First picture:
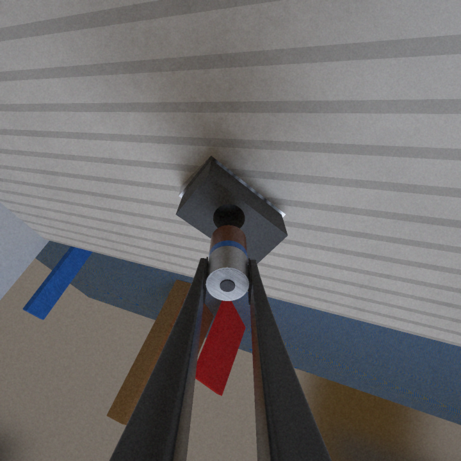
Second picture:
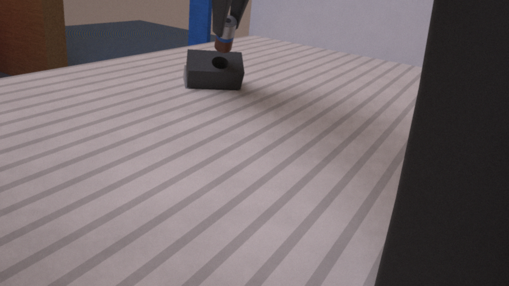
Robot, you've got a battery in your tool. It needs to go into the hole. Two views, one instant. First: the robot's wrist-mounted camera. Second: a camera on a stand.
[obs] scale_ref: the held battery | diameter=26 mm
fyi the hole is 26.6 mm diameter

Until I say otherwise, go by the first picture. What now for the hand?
It's lined up and straight, so slide it straight in.
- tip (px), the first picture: (228, 240)
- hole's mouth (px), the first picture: (229, 218)
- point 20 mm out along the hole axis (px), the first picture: (228, 230)
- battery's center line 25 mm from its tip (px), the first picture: (228, 260)
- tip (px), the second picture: (223, 46)
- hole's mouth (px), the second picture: (220, 62)
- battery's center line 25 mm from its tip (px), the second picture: (225, 34)
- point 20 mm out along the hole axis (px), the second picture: (221, 53)
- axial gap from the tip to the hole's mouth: 34 mm
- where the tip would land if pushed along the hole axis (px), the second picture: (220, 62)
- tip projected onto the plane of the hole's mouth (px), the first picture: (229, 218)
